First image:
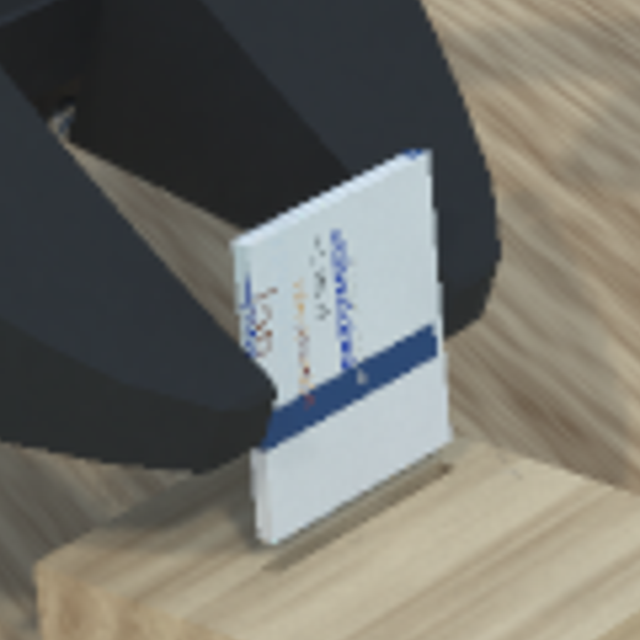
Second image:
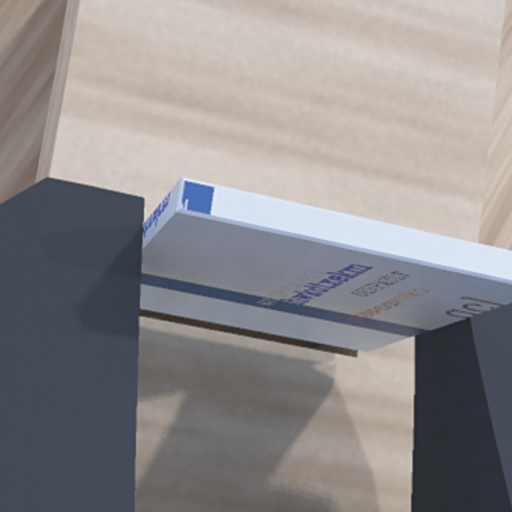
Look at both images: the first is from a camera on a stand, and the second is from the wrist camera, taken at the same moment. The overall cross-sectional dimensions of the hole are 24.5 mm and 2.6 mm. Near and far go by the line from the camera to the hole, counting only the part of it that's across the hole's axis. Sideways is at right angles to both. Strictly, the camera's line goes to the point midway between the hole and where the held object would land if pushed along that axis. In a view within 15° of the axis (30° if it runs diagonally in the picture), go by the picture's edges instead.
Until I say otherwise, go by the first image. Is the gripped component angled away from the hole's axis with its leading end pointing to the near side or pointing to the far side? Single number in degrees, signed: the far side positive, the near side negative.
0
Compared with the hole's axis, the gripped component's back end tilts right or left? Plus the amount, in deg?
0 degrees
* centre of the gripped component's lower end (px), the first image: [356, 490]
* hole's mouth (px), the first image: [359, 517]
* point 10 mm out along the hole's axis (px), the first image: [351, 426]
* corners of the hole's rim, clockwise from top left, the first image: [258, 568], [438, 461], [457, 467], [277, 575]
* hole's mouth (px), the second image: [229, 318]
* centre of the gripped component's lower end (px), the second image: [237, 315]
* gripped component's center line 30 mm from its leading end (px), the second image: [360, 242]
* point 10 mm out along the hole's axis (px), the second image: [261, 300]
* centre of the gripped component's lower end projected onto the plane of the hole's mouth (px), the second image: [229, 320]
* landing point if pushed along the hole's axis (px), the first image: [358, 516]
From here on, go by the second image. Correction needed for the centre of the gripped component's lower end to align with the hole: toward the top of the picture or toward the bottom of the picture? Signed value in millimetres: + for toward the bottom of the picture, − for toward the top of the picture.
-0.1
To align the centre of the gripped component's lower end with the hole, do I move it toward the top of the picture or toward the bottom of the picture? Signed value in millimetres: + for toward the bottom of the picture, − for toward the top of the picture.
-0.1
